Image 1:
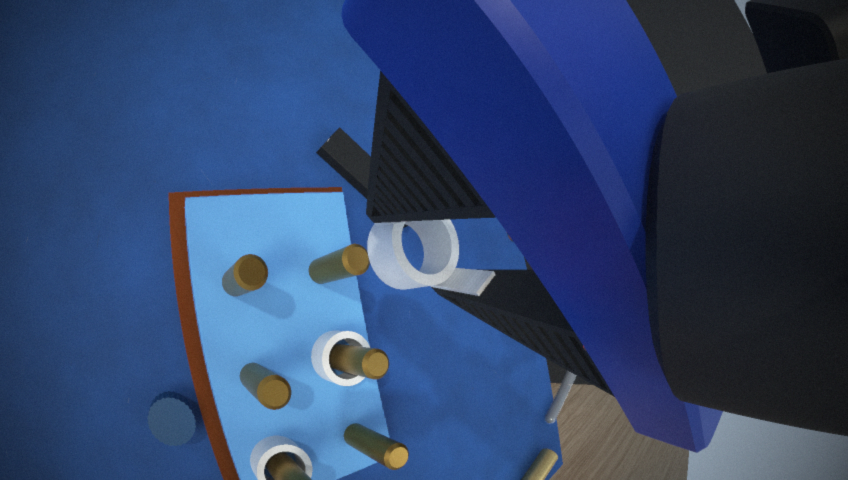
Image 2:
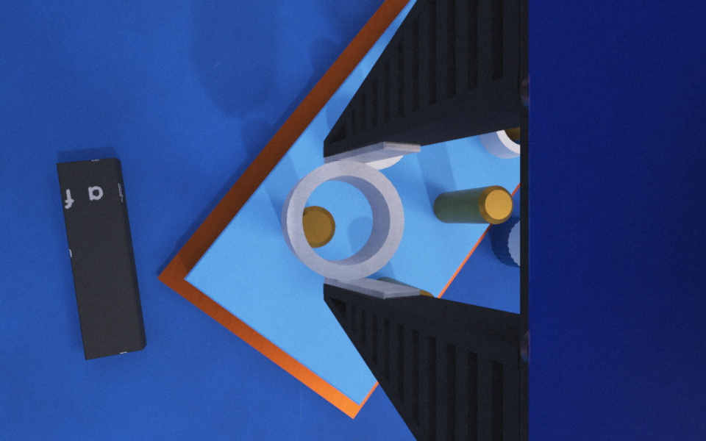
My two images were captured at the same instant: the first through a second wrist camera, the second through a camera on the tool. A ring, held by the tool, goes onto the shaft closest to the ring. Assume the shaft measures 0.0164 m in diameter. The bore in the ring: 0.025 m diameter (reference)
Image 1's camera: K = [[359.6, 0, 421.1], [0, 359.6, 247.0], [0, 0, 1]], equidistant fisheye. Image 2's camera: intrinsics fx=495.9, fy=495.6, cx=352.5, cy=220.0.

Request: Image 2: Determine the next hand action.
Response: It's lined up and straight, so guide it straight on.
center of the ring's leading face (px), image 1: (400, 250)
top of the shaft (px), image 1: (358, 258)
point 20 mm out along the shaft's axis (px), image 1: (378, 252)
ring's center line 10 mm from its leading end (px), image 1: (414, 246)
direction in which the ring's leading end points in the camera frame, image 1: [-0.61, 0.18, 0.77]
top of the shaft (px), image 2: (315, 227)
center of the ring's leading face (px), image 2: (334, 220)
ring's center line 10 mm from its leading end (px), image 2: (340, 220)
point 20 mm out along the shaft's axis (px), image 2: (324, 227)
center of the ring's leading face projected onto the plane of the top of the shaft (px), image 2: (316, 220)
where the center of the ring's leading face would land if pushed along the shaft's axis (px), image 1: (361, 262)

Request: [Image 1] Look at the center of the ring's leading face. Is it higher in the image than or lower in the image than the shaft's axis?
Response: lower

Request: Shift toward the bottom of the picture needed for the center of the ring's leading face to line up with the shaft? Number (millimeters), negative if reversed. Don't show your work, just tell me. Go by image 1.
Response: -2.4
